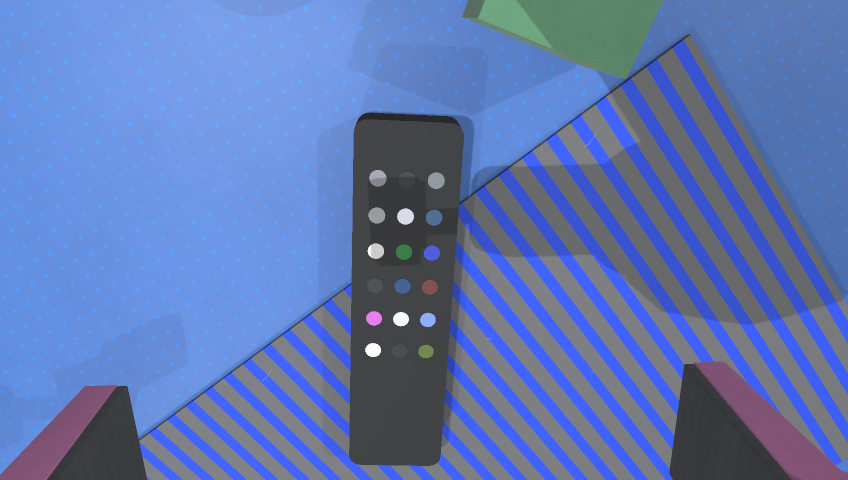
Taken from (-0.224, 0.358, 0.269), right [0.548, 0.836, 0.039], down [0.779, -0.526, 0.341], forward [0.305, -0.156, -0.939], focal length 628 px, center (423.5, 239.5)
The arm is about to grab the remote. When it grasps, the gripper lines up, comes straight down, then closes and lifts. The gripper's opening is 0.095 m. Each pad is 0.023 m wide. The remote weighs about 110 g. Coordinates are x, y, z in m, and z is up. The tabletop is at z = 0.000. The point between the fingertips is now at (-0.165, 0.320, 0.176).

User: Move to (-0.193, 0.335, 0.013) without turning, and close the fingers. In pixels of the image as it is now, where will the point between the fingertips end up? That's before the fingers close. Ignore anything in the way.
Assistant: (396, 113)

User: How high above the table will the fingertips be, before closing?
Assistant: 0.013 m

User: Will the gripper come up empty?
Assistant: No

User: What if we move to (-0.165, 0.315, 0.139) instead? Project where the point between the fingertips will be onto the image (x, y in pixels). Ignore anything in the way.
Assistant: (388, 343)

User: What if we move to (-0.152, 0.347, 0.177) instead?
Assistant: (575, 412)

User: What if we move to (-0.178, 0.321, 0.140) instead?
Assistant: (377, 290)
